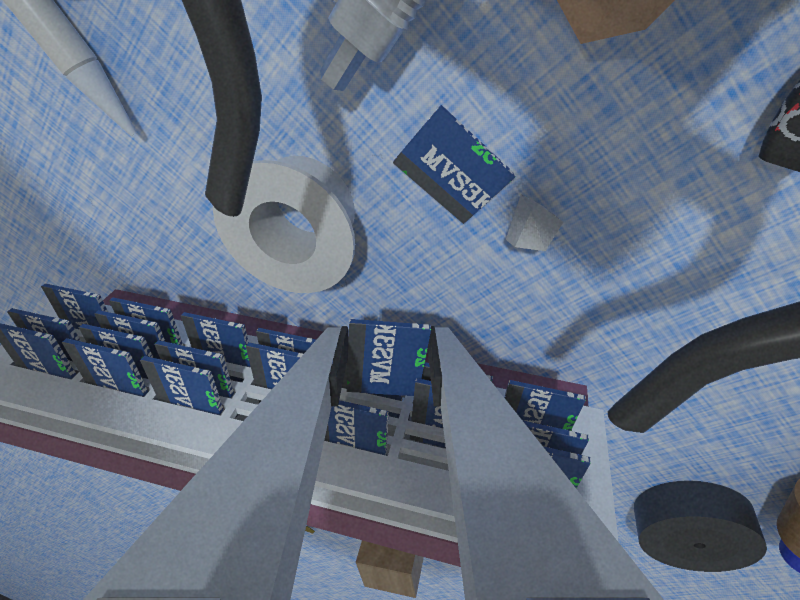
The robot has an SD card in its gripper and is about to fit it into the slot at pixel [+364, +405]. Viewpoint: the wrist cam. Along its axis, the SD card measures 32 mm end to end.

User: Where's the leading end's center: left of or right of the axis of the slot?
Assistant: Right
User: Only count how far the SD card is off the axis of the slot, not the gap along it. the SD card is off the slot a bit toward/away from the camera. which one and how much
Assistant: toward, 2 mm
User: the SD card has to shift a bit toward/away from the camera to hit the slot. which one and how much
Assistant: away, 2 mm
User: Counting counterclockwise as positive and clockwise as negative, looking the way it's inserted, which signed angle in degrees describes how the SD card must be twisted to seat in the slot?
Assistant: -14°
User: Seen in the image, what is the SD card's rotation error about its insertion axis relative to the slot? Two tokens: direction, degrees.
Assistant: anticlockwise 14
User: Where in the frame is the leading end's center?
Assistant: [382, 392]
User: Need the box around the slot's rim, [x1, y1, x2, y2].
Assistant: [326, 392, 401, 418]
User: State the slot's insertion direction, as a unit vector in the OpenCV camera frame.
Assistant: [-0.04, 0.76, 0.64]
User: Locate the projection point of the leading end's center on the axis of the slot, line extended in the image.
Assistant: [364, 387]
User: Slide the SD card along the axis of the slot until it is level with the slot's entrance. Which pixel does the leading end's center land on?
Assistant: [381, 409]
